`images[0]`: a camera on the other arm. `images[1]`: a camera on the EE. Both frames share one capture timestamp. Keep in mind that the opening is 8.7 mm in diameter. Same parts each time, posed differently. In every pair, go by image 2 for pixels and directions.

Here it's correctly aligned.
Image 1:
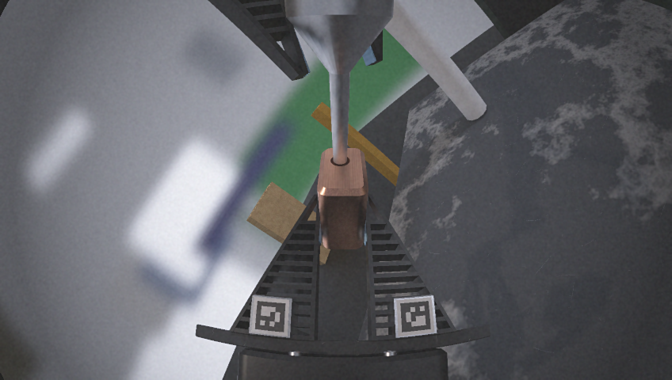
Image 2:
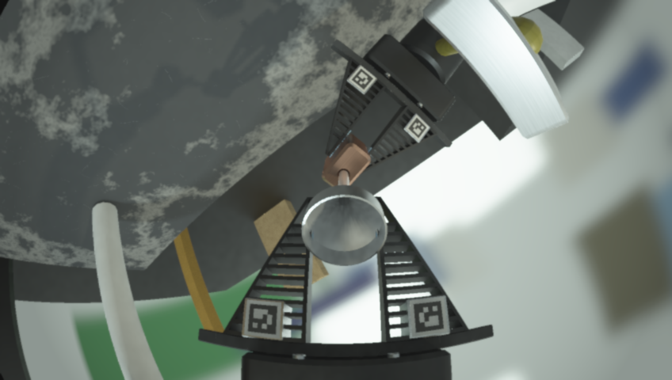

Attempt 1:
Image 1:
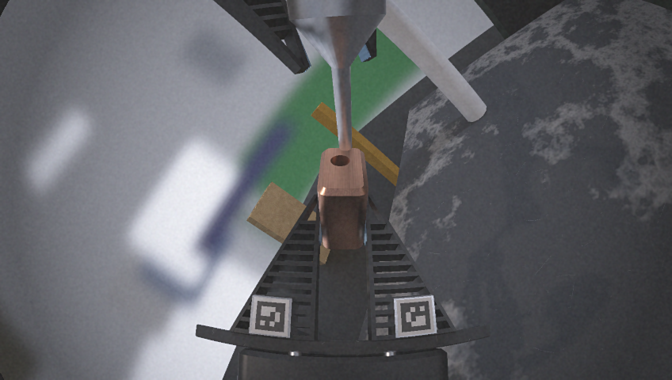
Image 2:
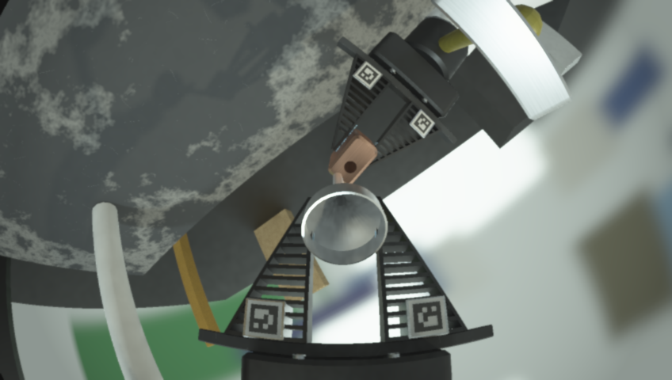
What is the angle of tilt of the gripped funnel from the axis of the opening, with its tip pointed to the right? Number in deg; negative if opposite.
-3.6
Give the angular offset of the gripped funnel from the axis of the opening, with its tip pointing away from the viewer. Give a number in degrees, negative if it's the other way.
-0.6
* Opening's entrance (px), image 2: [350, 167]
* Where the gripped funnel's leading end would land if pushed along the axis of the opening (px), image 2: [337, 176]

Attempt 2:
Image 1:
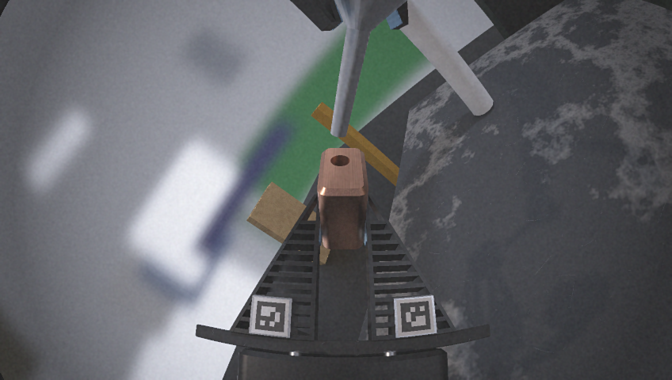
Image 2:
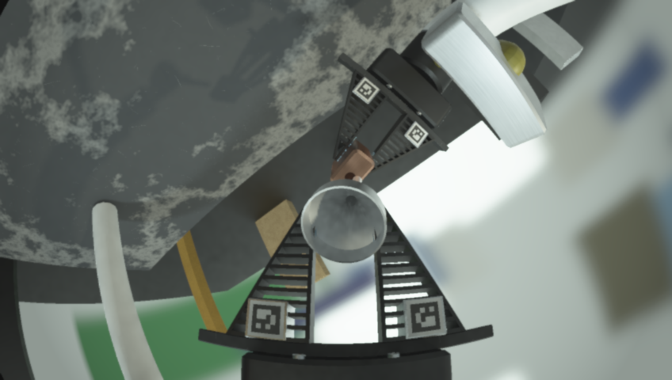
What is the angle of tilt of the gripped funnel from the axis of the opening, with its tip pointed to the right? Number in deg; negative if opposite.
7.3
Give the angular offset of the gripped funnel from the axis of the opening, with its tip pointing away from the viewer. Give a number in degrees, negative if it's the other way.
6.5
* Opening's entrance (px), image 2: [350, 177]
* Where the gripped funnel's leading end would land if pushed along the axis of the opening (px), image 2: [355, 172]
